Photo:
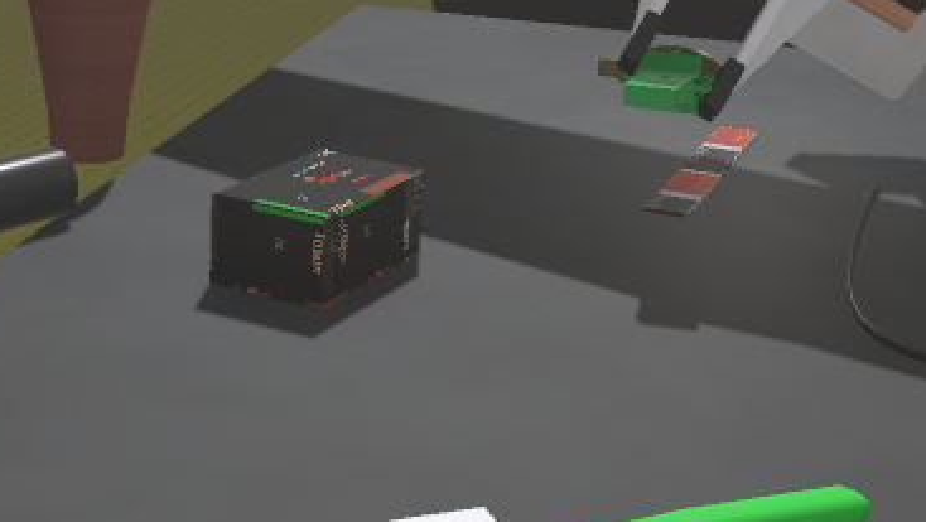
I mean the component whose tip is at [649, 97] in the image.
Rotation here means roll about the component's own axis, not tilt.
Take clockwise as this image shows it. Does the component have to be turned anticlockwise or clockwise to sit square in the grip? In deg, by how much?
25° clockwise
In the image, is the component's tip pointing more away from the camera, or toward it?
Toward
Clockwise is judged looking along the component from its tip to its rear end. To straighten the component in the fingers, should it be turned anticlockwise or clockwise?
Clockwise
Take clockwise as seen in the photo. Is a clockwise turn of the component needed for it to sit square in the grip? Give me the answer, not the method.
Yes
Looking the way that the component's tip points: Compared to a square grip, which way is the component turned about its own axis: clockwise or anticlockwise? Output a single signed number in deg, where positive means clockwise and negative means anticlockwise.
25
